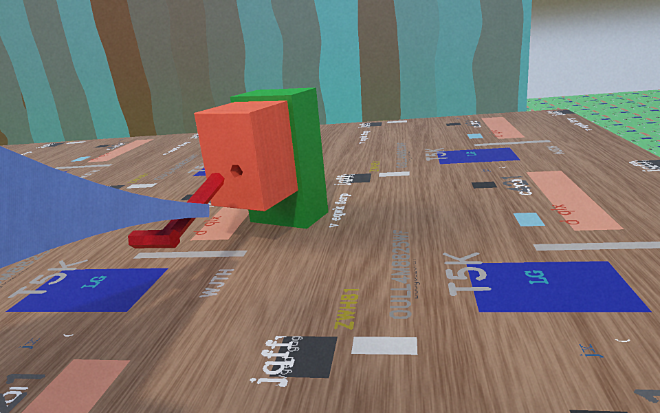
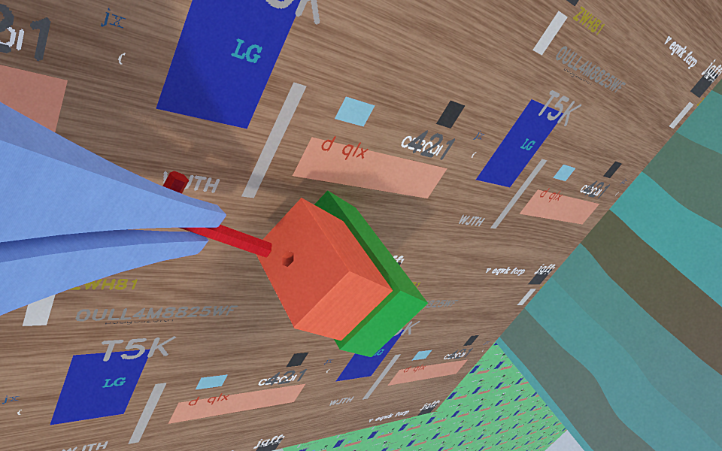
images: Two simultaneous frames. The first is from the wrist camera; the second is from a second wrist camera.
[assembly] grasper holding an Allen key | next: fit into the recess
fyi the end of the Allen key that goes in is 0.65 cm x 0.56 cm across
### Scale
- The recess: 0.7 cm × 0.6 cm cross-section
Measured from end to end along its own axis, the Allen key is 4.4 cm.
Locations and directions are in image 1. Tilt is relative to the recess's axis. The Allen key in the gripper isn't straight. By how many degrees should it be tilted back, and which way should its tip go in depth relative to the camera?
5°, tip toward the camera
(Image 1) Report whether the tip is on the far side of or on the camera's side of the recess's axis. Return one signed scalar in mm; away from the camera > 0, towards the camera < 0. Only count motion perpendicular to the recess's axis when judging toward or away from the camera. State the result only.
0.2
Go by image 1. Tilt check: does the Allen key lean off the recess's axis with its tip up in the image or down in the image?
Up
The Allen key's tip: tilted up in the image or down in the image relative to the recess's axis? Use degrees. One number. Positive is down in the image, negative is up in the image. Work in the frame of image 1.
-16
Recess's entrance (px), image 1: [236, 171]
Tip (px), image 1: [218, 178]
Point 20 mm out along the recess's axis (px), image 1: [206, 185]
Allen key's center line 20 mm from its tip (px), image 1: [195, 205]
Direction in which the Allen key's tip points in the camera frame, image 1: [0.25, -0.56, 0.79]
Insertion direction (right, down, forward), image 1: [0.45, -0.35, 0.82]
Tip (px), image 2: [268, 250]
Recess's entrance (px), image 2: [287, 258]
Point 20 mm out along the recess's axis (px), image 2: [250, 243]
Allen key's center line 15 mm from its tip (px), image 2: [231, 237]
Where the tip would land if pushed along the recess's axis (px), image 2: [289, 258]
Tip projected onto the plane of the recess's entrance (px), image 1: [235, 170]
